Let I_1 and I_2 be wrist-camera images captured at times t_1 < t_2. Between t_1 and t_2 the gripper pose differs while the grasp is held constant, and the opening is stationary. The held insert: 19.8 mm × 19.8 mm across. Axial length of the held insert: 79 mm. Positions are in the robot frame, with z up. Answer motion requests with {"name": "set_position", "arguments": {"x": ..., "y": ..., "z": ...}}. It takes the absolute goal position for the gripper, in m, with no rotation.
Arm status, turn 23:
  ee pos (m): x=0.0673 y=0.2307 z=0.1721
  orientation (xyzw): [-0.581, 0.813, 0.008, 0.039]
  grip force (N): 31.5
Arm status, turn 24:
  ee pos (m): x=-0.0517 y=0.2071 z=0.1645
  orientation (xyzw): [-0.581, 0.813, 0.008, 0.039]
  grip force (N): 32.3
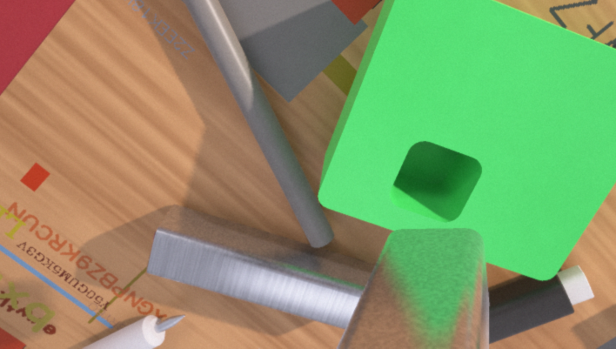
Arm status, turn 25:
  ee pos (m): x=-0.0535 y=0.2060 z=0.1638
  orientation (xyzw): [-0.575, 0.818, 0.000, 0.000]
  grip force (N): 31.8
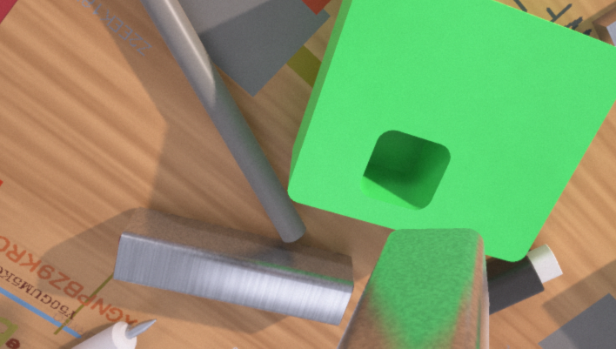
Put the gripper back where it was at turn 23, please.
{"name": "set_position", "arguments": {"x": 0.0673, "y": 0.2307, "z": 0.1721}}
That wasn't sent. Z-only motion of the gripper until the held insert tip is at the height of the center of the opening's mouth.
{"name": "set_position", "arguments": {"x": -0.0535, "y": 0.2060, "z": 0.1201}}
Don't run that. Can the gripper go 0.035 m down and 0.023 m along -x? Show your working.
Now at x=-0.0535 y=0.2060 z=0.1638
Move by x=-0.0230 y=0.0000 z=-0.0350
x: -0.0535 - 0.0230 = -0.0765
y: 0.2060 + 0.0000 = 0.2060
z: 0.1638 - 0.0350 = 0.1288
Answer: {"name": "set_position", "arguments": {"x": -0.0765, "y": 0.2060, "z": 0.1288}}
